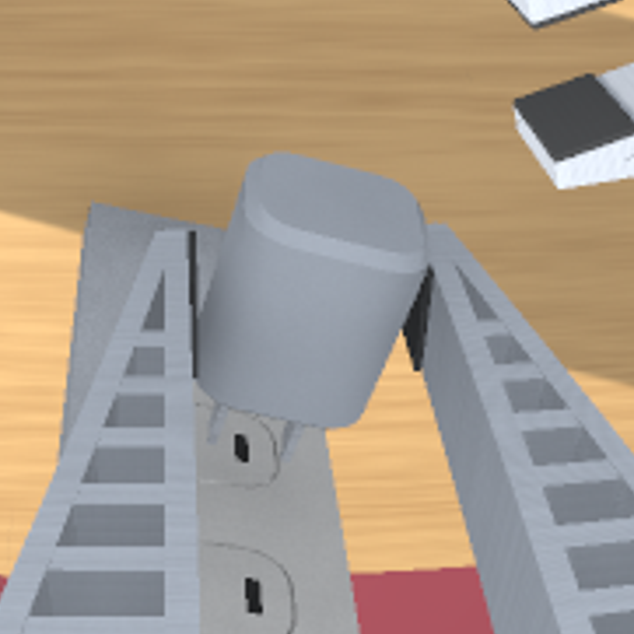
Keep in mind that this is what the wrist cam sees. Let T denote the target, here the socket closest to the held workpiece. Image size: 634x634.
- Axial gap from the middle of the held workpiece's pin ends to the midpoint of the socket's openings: 5.5 mm
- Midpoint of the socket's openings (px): [206, 441]

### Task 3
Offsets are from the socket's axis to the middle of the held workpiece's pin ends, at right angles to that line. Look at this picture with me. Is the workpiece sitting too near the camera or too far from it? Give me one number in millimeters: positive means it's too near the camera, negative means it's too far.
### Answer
+3.2 mm

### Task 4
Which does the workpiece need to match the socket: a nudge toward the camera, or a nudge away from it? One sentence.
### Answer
It needs a nudge away from the camera.

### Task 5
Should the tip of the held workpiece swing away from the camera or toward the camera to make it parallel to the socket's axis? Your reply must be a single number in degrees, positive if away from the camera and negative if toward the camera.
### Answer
-3

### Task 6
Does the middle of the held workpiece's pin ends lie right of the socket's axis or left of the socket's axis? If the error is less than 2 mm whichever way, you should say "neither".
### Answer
Right

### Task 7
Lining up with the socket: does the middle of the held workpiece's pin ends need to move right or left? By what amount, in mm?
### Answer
Left, 6.8 mm

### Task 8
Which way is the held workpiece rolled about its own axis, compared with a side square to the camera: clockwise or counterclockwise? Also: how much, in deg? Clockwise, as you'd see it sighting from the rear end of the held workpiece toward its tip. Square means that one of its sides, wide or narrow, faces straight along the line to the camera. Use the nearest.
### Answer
Counterclockwise, 13°
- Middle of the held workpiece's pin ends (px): [248, 442]
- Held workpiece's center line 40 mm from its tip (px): [323, 251]

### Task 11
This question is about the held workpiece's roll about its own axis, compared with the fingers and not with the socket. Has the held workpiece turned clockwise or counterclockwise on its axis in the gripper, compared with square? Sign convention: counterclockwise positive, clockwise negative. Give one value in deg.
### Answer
-6

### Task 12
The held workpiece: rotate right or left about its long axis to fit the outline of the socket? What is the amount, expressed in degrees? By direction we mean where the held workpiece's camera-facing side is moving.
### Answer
Right, 5°
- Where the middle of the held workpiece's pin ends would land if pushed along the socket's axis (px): [239, 465]
